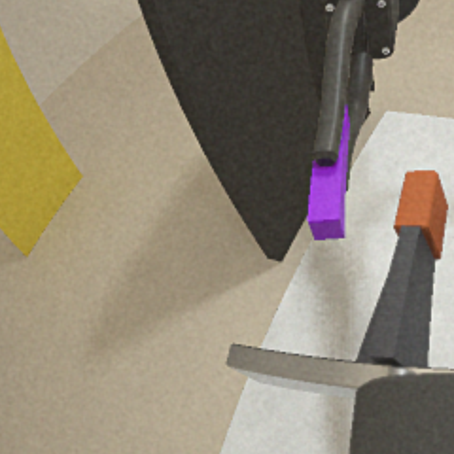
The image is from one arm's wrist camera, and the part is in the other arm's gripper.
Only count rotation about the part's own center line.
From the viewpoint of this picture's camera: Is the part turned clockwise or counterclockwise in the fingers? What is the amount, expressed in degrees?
clockwise, 4°
